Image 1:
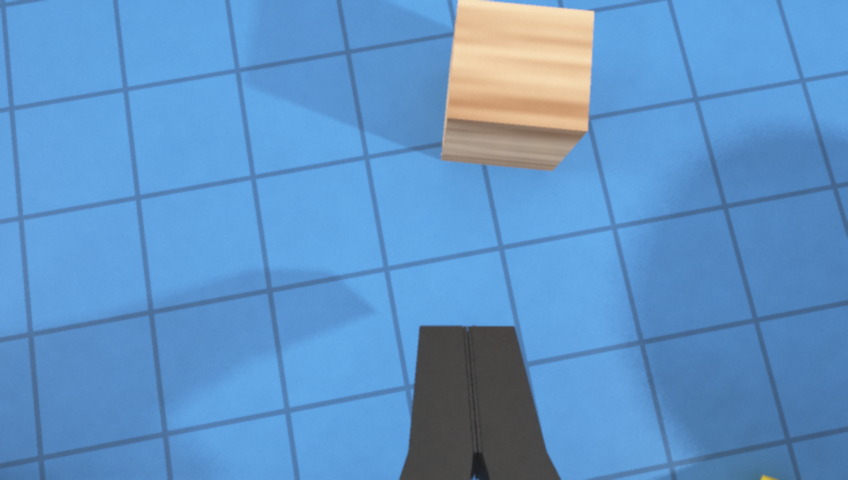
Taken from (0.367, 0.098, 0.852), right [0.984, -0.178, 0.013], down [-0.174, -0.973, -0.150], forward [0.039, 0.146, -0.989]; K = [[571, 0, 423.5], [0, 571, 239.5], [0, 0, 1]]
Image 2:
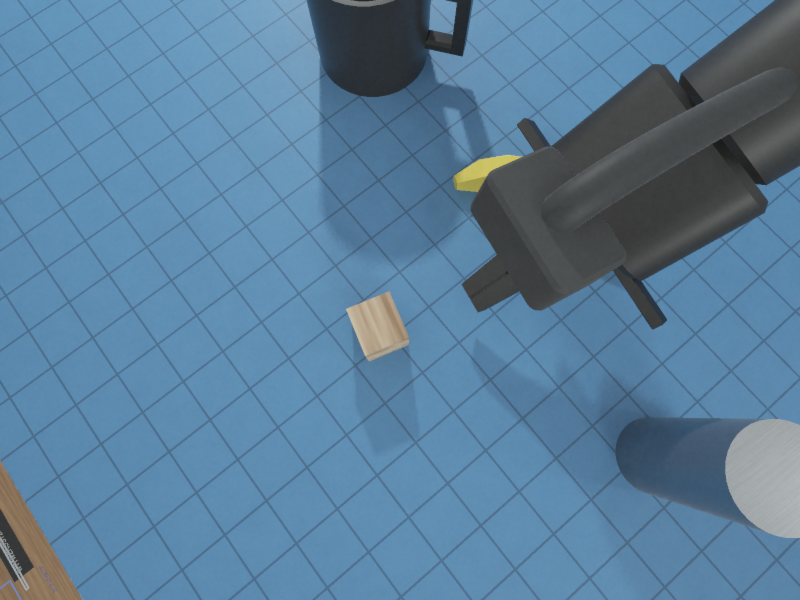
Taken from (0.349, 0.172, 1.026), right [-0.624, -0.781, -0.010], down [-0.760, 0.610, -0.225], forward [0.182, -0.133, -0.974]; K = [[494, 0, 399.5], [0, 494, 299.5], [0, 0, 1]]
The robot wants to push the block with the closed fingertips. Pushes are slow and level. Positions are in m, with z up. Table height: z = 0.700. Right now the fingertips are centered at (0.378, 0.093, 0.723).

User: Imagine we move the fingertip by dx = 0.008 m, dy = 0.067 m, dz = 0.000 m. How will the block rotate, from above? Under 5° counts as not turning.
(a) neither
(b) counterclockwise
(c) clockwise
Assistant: c

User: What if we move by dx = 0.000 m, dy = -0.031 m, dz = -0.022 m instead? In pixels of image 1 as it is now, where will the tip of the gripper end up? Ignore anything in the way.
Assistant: (481, 460)
